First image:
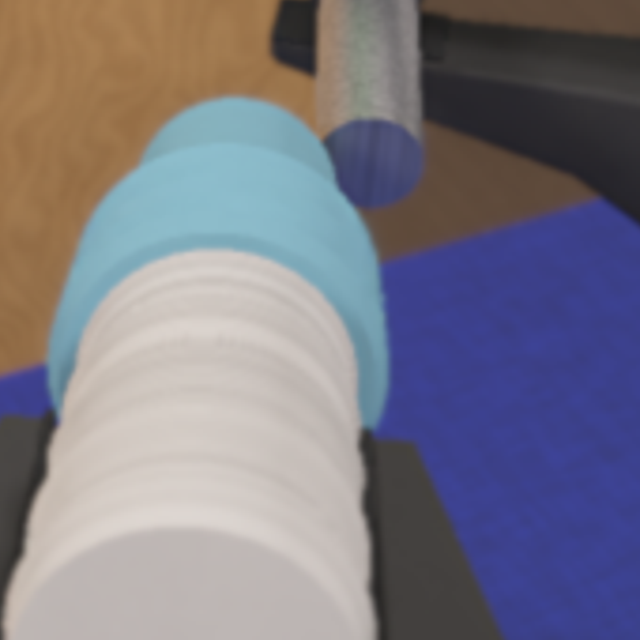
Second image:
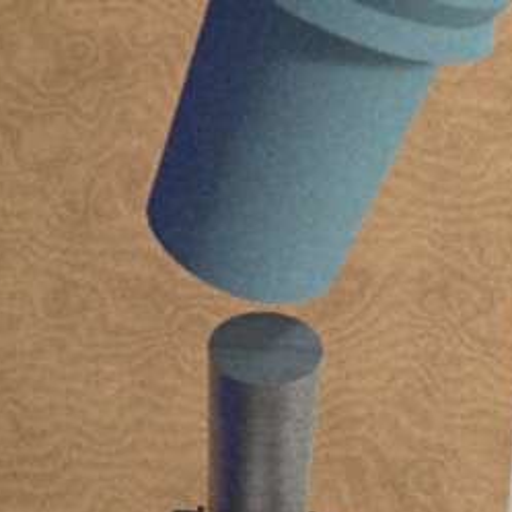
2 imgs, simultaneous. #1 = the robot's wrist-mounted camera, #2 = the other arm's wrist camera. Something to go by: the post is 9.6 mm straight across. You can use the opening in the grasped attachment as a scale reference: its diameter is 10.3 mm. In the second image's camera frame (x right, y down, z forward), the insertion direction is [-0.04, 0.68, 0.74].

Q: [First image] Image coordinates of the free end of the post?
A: [369, 164]
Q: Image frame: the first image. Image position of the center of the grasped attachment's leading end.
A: [235, 196]
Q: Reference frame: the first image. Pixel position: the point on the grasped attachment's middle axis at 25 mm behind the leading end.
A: [224, 299]
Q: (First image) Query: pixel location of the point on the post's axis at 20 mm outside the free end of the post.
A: [370, 307]
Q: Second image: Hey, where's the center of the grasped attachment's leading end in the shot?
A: [242, 238]
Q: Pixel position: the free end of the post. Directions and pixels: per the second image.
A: [265, 346]
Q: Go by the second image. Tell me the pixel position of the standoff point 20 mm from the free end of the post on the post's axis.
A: [277, 114]
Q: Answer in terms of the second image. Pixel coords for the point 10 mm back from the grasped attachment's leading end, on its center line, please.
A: [282, 138]
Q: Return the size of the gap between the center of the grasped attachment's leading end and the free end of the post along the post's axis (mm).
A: 2.7
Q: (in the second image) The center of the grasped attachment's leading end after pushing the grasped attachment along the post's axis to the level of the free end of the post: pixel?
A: [241, 264]
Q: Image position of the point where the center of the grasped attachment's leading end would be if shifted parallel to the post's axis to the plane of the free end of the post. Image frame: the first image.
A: [237, 178]
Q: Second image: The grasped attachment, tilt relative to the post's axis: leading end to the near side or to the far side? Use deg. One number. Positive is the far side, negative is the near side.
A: 0
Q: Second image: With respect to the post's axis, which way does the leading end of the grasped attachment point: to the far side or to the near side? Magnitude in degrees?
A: 0°
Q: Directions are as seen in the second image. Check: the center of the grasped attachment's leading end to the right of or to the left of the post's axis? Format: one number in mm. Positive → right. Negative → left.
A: -2.3
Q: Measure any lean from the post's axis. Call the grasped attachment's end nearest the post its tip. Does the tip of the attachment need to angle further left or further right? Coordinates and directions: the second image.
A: Further right
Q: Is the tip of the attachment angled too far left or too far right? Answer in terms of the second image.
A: Too far left
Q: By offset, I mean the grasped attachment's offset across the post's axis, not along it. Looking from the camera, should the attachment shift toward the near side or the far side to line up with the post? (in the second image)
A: Near side
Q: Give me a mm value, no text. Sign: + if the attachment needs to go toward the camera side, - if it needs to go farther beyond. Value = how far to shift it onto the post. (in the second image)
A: 11.5
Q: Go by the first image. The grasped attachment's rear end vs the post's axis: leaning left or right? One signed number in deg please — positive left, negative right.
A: -1
